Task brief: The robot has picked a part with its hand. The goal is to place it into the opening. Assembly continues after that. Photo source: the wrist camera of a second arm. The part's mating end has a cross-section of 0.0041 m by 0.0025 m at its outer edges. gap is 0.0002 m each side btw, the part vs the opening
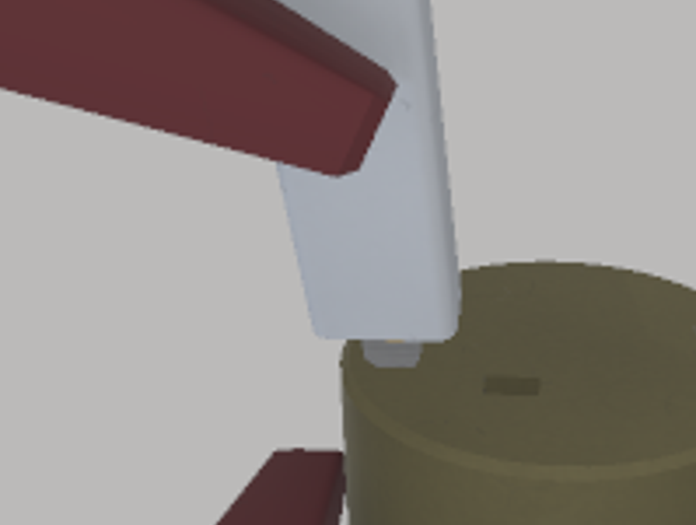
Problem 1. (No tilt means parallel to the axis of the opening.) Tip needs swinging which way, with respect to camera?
Toward the camera.
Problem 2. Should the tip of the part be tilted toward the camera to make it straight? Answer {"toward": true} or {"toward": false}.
{"toward": true}
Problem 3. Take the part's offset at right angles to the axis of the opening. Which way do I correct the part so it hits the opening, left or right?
right
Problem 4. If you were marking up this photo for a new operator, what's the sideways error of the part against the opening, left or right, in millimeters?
Left, 9.1 mm
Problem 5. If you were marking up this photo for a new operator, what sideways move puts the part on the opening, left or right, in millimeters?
Right, 9.1 mm
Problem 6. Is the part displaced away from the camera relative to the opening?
No
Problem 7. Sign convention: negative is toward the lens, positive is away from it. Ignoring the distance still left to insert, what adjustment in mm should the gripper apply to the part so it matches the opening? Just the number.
3.8
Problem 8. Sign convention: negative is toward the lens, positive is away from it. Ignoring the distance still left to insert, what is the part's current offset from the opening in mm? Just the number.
-3.8
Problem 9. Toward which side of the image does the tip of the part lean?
Right
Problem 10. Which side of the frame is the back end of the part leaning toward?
Left
